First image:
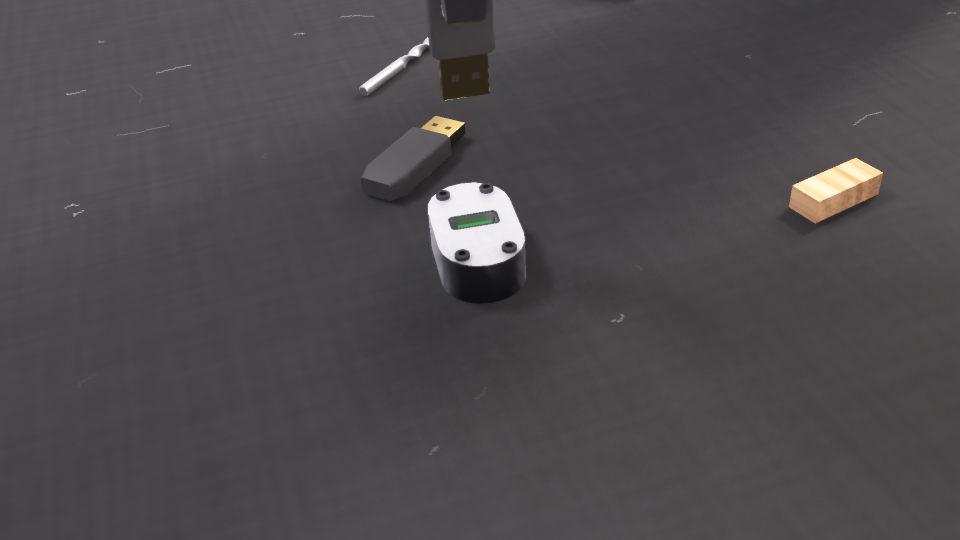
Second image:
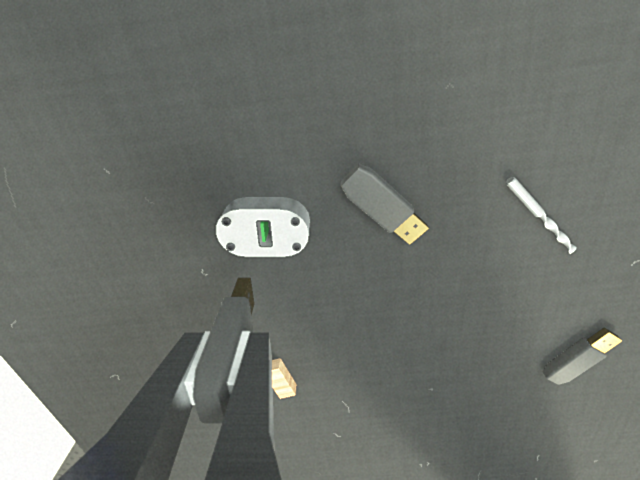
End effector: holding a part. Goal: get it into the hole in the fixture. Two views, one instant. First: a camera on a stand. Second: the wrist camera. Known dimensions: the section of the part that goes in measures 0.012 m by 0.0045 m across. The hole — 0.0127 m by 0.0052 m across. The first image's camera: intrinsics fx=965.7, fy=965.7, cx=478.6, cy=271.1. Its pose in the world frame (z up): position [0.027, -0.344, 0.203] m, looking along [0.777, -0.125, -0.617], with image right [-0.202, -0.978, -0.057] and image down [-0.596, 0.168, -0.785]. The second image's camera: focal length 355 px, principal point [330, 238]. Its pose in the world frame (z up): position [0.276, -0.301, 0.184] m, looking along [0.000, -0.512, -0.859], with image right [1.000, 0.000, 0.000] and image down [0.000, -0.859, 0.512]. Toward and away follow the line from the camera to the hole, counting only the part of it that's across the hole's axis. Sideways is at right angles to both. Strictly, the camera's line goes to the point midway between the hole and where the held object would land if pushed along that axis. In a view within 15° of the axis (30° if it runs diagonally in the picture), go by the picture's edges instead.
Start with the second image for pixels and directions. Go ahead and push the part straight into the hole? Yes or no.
Yes. It's lined up and straight, so slide it straight in.

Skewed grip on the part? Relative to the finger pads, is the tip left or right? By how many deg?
Left, 0.1°
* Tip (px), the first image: [465, 93]
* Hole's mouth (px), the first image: [474, 220]
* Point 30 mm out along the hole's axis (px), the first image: [467, 126]
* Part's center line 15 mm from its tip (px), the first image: [461, 38]
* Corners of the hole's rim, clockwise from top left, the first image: [450, 218], [494, 211], [498, 221], [453, 228]
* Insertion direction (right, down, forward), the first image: [0.06, 0.78, 0.62]
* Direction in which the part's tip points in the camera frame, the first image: [0.06, 0.79, 0.62]
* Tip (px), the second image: [246, 290]
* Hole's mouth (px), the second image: [264, 233]
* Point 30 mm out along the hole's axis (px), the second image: [251, 274]
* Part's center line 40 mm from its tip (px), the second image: [214, 391]
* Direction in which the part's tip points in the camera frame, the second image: [0.00, -0.51, 0.86]
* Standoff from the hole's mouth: 3.95 cm
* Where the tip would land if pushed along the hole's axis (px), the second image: [264, 234]
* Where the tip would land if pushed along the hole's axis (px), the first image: [474, 219]
